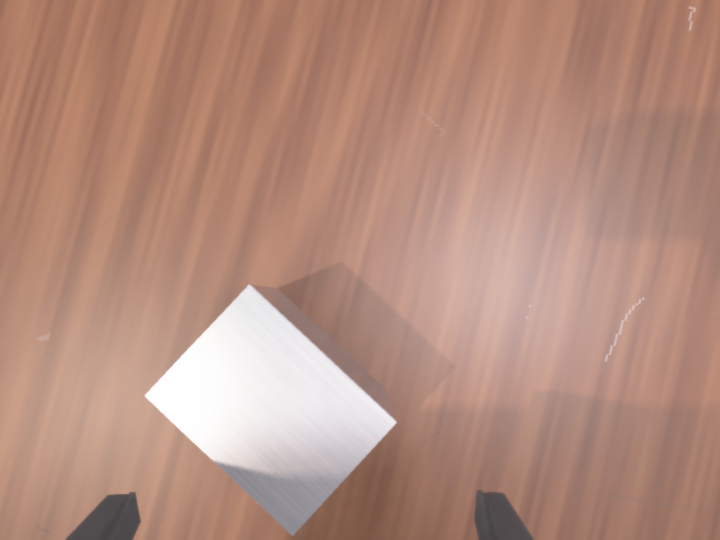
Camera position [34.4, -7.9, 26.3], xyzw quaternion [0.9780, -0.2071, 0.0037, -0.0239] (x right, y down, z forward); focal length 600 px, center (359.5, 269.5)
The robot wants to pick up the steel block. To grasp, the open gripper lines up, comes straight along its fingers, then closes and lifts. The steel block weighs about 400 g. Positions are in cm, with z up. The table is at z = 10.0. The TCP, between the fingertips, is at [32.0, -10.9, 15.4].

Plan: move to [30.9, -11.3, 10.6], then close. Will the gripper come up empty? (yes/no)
yes

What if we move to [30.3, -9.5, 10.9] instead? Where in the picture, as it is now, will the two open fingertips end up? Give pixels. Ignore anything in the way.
[121, 422] and [356, 421]

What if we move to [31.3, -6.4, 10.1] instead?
[123, 294] and [345, 292]

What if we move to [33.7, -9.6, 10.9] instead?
[244, 370] and [480, 368]

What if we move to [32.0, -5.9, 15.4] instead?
[31, 248] and [360, 246]

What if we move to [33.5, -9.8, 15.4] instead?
[192, 417] and [527, 415]

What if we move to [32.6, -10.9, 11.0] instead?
[225, 436] and [463, 435]

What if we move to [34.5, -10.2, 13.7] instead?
[264, 397] and [551, 395]
